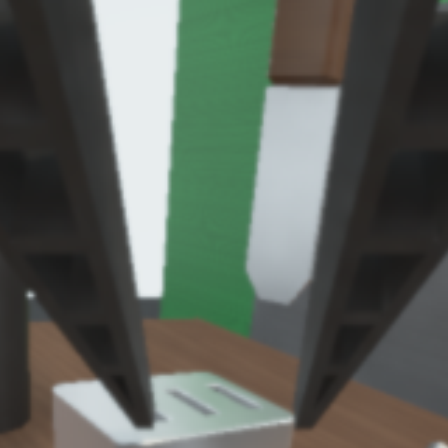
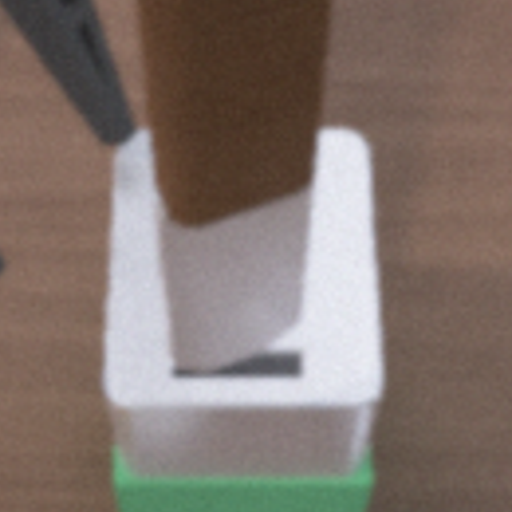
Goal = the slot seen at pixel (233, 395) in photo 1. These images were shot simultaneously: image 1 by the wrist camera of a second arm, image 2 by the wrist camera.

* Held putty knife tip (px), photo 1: (274, 301)
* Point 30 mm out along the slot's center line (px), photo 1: (244, 300)
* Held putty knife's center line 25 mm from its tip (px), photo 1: (286, 214)
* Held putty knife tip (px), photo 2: (235, 358)
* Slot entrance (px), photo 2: (236, 363)
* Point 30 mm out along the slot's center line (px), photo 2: (237, 293)
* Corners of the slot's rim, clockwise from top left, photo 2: (171, 351), (302, 351), (303, 376), (170, 376)
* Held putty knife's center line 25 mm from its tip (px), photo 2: (235, 291)
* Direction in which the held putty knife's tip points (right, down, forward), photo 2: [0.00, 0.55, 0.84]
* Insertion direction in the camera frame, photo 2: [0.00, 0.55, 0.84]
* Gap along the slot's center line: 30 mm
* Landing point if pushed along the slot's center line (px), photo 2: (235, 423)
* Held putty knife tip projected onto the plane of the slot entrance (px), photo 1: (261, 392)
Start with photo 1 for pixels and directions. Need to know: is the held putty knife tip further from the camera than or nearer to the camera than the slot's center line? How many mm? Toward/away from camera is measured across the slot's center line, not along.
7 mm further
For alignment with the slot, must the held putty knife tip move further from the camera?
No
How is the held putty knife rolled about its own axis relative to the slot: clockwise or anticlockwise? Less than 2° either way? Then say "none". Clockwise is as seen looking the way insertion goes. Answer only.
Anticlockwise
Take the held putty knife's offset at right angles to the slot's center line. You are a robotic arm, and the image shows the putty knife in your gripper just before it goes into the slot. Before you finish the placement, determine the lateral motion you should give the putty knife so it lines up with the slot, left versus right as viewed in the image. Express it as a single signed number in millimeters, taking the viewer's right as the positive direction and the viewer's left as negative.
-9 mm
